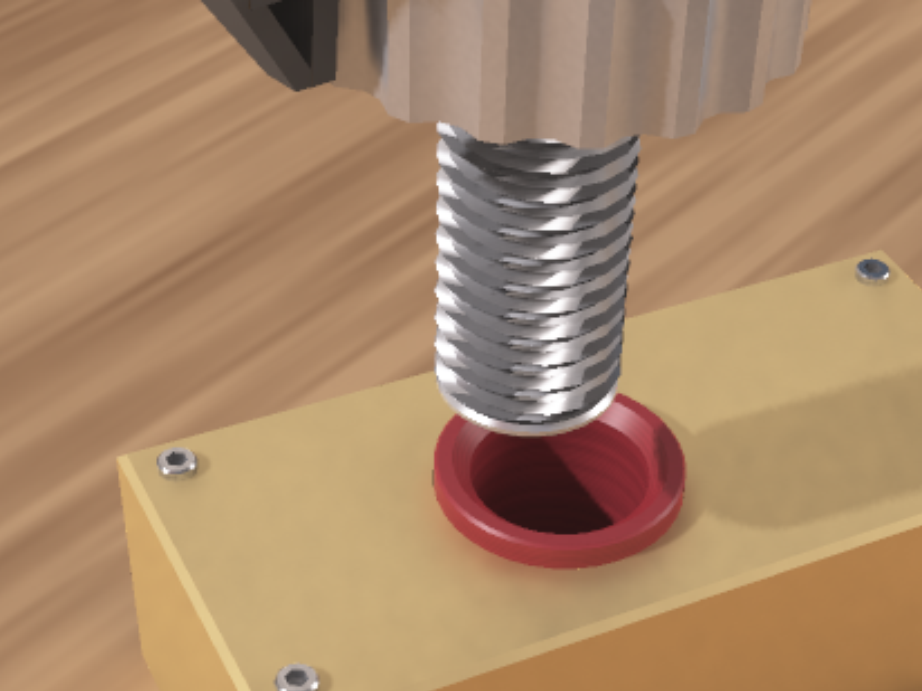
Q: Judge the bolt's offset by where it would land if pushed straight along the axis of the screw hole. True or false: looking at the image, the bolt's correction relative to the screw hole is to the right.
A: True
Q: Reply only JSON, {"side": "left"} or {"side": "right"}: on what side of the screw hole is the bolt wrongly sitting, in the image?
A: {"side": "left"}
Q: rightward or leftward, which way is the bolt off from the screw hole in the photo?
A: leftward
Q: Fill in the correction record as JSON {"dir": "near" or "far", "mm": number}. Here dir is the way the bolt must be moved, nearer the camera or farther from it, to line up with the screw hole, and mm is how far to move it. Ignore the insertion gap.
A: {"dir": "far", "mm": 10.0}
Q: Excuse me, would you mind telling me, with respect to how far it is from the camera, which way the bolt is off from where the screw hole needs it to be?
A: Too near the camera
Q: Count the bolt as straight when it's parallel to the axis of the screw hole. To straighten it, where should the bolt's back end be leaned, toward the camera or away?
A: It should be leaned toward the camera.
